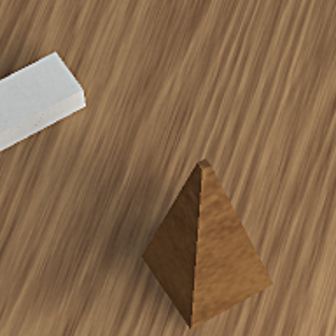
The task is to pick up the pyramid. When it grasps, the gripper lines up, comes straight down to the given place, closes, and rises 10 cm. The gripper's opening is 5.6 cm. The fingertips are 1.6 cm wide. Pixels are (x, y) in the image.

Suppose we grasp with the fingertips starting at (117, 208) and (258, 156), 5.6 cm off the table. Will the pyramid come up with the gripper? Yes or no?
Yes
